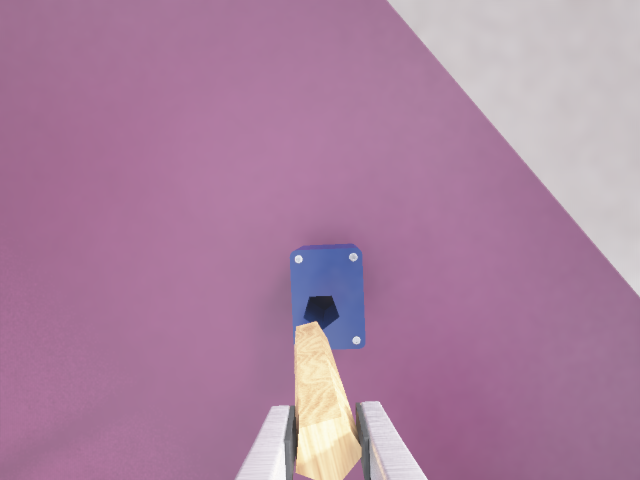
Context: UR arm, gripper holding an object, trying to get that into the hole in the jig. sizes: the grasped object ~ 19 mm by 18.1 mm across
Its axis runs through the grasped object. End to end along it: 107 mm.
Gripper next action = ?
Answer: Swing the object's rear end 7 deg to the left, pivoting on its tip. Twist it 11 deg clockwise, as seen from its rear end. Shift the object 5.7 mm to the right and 10.6 mm toward the top of the picture. Then slide it straight in.
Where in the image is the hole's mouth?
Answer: (321, 311)
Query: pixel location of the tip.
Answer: (309, 337)
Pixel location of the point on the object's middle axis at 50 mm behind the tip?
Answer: (315, 371)
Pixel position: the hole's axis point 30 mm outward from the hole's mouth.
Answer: (318, 324)
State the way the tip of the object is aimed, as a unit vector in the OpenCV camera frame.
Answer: [-0.08, -0.01, 1.00]
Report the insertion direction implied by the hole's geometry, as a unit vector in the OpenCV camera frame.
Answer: [0.04, -0.03, 1.00]
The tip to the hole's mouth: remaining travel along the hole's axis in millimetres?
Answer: Hard to tell when looking along the axis: roughly 11 to 34 mm. A side view would settle it.
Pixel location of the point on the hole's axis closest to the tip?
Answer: (319, 319)
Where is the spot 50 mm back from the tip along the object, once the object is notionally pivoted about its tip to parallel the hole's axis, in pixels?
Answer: (301, 374)
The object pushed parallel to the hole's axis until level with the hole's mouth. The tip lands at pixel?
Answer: (311, 328)
